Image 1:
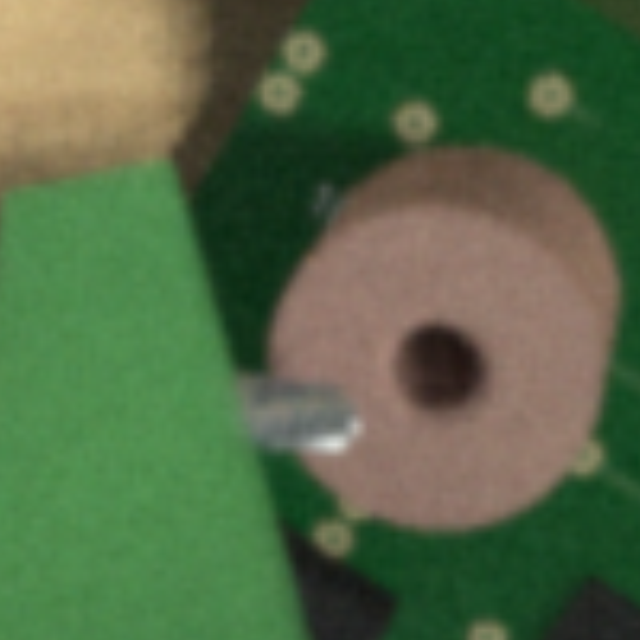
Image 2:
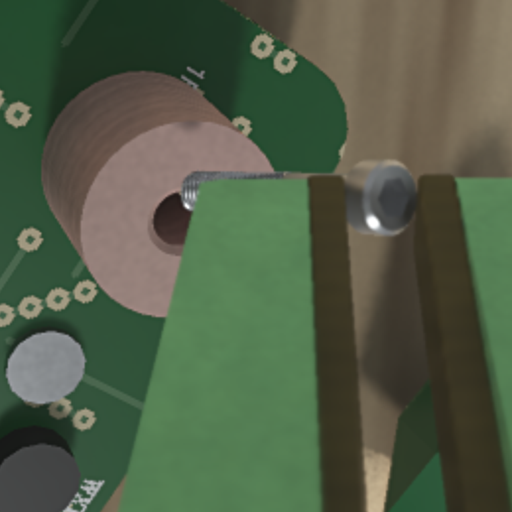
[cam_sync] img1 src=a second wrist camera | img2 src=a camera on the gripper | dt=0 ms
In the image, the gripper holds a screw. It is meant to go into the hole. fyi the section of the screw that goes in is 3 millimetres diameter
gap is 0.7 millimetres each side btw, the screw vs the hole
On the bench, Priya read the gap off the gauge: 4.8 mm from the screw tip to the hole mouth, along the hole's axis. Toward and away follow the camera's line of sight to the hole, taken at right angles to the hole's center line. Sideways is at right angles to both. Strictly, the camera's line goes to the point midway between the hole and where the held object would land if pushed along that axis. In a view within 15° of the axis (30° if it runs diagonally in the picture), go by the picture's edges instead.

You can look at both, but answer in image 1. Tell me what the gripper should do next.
Tilt the screw's rear end 24 degrees right and 11 degrees away from the camera, pivoting on its tip. Shift the screw 3.5 mm right and 2.5 mm towards the camera. Then slide it straight in.
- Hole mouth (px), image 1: (434, 372)
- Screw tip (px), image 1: (329, 417)
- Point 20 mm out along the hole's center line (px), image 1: (367, 526)
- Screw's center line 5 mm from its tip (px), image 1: (279, 413)
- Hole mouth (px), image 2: (183, 221)
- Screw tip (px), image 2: (195, 191)
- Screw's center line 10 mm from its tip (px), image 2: (287, 194)
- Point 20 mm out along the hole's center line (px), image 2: (277, 334)
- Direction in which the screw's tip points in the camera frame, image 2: [-0.64, -0.02, 0.77]
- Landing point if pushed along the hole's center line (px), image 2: (175, 169)
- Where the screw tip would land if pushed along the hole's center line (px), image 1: (347, 384)
